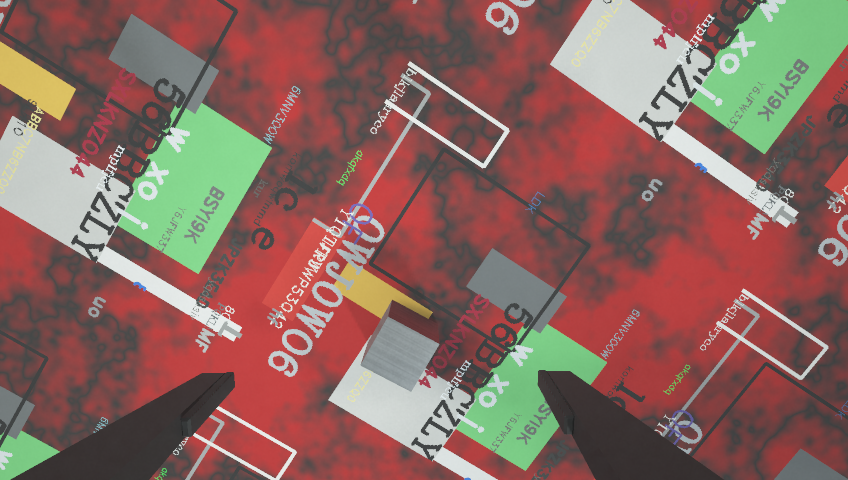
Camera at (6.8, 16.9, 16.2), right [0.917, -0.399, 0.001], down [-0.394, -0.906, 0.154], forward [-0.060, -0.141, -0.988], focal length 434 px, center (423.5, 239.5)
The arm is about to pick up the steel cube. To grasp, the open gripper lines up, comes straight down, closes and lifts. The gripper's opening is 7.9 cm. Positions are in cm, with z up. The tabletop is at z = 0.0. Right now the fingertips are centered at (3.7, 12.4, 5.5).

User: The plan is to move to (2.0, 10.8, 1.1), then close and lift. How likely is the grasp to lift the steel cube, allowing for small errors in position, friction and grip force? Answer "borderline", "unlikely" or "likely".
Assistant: unlikely

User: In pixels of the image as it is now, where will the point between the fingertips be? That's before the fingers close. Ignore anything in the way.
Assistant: (371, 377)

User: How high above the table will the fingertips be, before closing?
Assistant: 1.1 cm

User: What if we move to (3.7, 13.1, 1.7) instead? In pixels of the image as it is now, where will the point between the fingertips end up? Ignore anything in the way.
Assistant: (386, 308)

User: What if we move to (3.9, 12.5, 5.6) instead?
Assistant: (390, 374)
